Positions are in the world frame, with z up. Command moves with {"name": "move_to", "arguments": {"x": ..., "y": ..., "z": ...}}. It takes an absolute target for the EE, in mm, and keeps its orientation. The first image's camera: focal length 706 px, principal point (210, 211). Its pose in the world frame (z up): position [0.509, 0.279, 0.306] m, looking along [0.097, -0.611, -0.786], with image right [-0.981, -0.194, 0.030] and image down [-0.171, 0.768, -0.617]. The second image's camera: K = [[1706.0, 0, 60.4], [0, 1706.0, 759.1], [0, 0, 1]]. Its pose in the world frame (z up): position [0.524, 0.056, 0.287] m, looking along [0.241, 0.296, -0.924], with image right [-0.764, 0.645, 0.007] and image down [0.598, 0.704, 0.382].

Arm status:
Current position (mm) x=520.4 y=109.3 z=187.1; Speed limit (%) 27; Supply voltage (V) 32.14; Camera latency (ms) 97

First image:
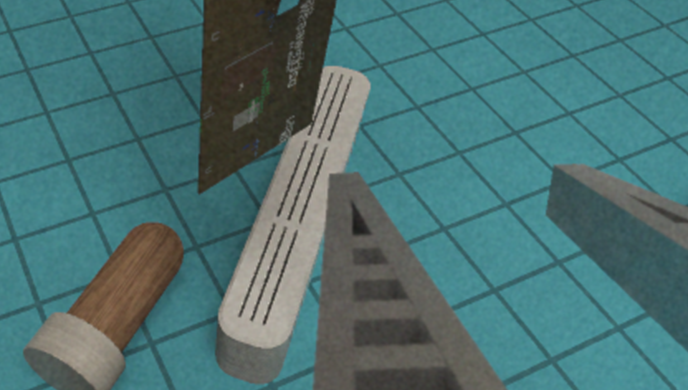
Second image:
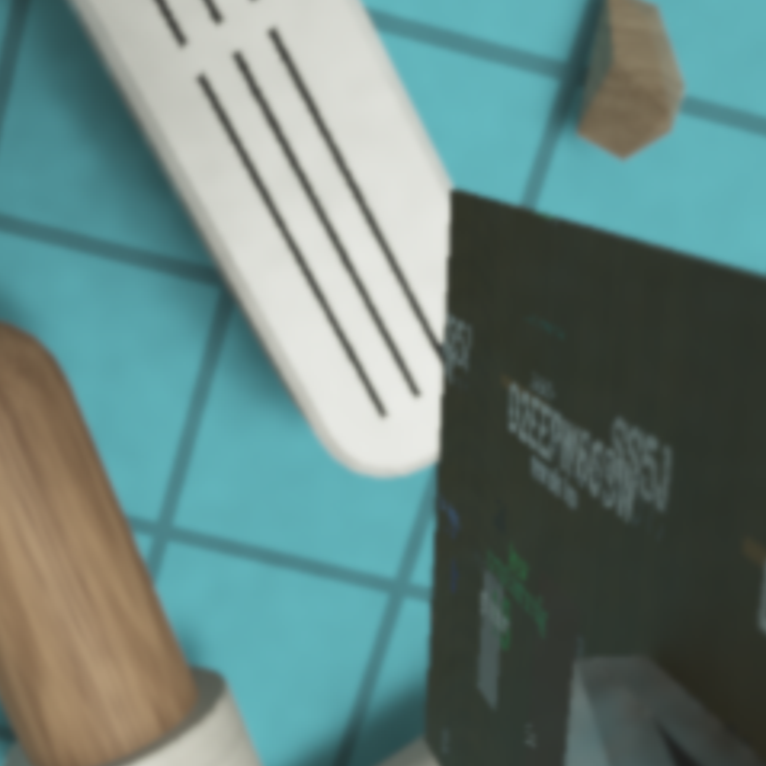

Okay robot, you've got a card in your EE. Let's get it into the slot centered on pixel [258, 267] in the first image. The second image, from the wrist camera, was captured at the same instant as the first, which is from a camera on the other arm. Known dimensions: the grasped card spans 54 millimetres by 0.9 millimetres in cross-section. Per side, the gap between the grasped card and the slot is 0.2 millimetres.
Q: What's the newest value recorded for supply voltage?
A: 32.14 V
